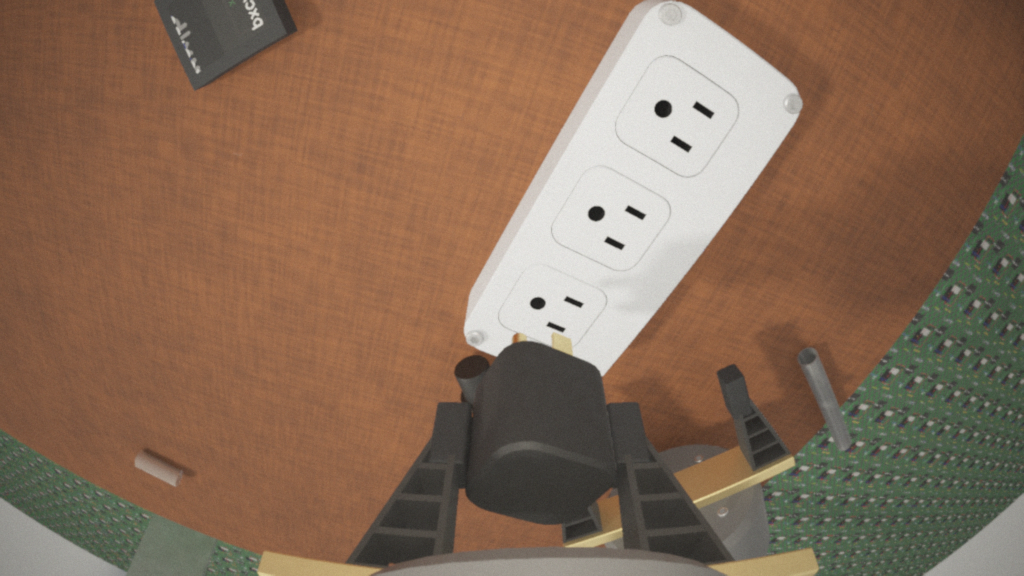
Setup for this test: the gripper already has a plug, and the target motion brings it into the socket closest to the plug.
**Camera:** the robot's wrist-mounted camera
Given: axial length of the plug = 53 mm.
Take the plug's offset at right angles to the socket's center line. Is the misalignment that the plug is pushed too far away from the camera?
No
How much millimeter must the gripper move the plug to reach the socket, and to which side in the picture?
5.8 mm to the right
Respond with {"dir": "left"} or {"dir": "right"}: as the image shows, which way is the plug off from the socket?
{"dir": "left"}
